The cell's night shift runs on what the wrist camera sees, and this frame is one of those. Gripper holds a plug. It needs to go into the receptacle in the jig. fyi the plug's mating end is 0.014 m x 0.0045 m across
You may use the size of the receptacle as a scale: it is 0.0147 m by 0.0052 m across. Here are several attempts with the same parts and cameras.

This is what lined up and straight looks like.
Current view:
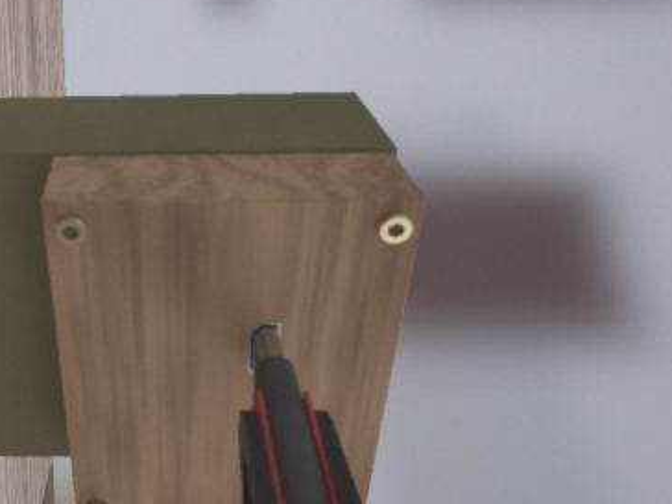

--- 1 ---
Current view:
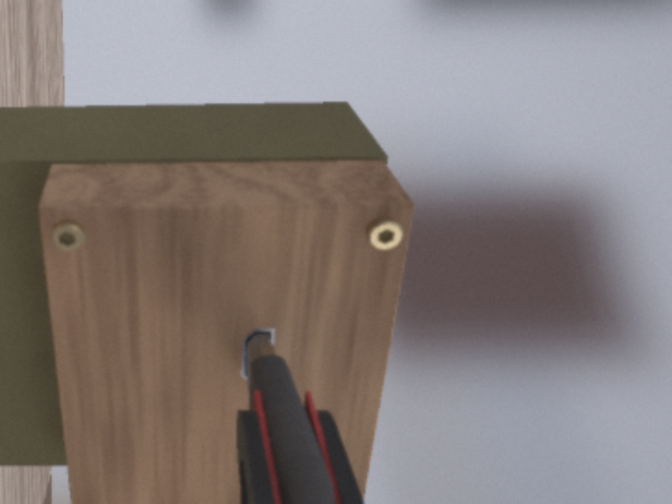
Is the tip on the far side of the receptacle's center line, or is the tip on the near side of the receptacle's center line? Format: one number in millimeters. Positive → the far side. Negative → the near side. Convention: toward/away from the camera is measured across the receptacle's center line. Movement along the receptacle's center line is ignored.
0.1

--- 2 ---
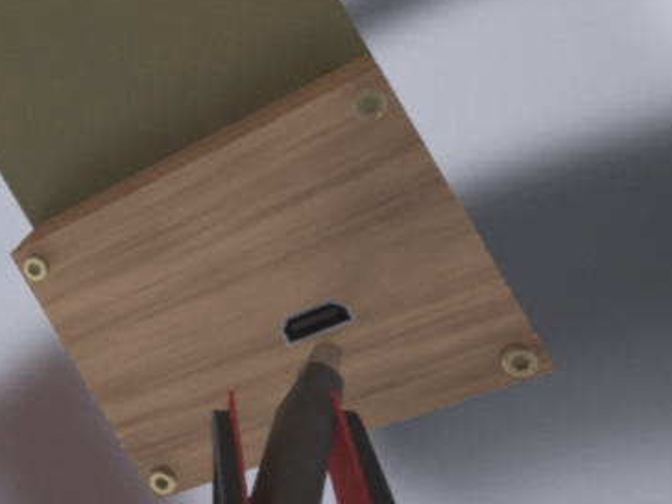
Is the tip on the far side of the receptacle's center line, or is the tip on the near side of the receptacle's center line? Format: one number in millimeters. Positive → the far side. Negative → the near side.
4.7
